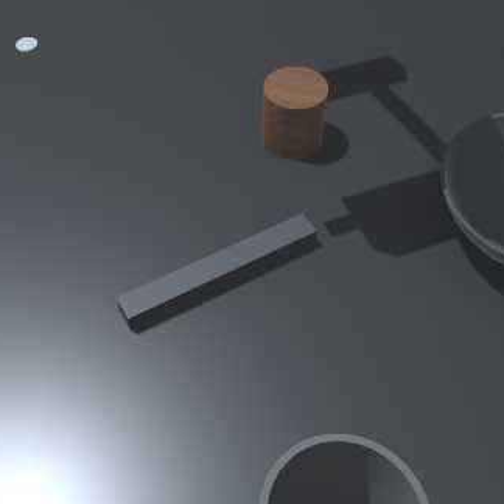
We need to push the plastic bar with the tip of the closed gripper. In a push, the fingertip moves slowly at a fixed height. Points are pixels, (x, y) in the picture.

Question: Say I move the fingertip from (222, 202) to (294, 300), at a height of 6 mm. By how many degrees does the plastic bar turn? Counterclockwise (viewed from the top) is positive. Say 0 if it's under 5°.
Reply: -44

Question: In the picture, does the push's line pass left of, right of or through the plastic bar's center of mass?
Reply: Right of it

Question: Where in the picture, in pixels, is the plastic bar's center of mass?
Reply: (219, 269)

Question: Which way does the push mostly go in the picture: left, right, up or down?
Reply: down
